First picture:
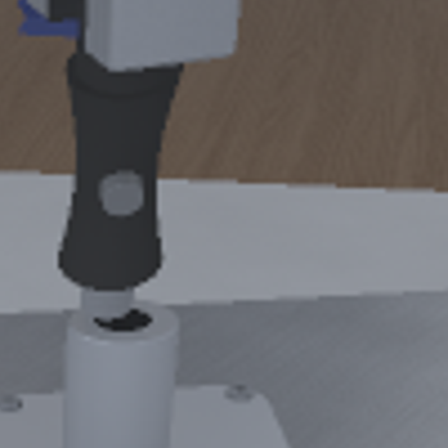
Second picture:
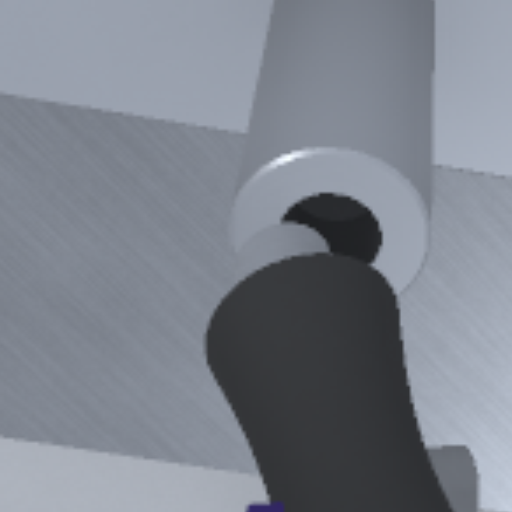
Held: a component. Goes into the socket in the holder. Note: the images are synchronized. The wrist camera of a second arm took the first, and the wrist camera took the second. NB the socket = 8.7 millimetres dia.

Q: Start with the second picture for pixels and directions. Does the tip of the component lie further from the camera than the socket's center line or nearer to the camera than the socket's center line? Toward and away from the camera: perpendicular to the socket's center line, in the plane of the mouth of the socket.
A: further
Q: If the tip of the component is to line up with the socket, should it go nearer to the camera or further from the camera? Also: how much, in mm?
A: 2.0 mm nearer
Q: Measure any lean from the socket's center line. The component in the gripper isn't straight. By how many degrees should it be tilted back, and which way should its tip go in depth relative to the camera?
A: 3°, tip away from the camera
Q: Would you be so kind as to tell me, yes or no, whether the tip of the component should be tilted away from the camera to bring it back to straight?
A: Yes
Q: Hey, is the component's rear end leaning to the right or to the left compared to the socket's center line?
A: right
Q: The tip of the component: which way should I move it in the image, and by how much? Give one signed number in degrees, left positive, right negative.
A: -17°
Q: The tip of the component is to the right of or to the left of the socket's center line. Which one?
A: left
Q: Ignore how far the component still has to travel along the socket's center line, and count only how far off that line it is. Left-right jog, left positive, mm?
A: -3.8 mm
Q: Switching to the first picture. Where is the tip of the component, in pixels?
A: (106, 303)
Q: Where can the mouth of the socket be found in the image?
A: (123, 319)
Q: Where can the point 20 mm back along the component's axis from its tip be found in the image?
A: (114, 198)
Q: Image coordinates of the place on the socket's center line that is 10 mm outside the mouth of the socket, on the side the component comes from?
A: (127, 258)
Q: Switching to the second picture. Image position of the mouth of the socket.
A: (329, 237)
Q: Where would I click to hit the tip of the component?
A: (281, 260)
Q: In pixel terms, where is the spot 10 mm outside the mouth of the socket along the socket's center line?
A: (321, 310)
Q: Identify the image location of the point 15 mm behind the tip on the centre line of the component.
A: (320, 384)
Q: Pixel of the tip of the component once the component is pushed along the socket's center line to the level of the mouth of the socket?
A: (282, 251)
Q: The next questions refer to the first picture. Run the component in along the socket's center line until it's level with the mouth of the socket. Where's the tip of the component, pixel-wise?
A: (106, 310)
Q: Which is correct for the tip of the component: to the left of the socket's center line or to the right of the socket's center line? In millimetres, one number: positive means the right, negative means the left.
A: -2.7
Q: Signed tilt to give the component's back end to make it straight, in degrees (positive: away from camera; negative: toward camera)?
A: +17°
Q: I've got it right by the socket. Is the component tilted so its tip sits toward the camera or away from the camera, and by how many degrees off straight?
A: Tip away from the camera, 17°
